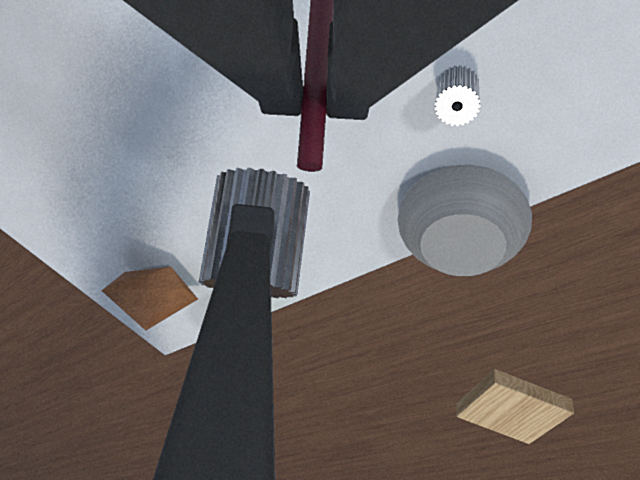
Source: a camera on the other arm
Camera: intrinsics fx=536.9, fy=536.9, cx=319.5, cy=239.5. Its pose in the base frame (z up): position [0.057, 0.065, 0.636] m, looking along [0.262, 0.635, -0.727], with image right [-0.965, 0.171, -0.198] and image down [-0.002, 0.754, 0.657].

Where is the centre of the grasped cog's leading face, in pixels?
(263, 186)
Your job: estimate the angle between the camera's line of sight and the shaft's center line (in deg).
68
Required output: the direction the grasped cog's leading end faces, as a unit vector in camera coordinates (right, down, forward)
[0.11, -0.96, 0.26]
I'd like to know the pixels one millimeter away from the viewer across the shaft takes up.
1.8
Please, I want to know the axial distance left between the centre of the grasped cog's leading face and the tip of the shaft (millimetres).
3.4
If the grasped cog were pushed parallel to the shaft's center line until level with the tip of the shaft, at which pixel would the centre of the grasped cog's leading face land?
(264, 171)
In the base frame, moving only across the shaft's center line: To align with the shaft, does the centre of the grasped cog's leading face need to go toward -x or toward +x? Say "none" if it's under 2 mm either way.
-x
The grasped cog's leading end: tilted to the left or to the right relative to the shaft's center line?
Right
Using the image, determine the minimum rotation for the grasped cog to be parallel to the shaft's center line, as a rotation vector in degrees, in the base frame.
[-2, -2, 1]
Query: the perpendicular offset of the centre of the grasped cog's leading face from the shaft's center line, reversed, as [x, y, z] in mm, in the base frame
[-10.7, -1.3, 0.9]
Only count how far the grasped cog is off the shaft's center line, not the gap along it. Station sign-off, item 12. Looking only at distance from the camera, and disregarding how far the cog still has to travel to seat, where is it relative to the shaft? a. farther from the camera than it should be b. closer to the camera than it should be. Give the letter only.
a
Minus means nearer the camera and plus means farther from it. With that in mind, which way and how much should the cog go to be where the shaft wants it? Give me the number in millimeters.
-5.1 mm
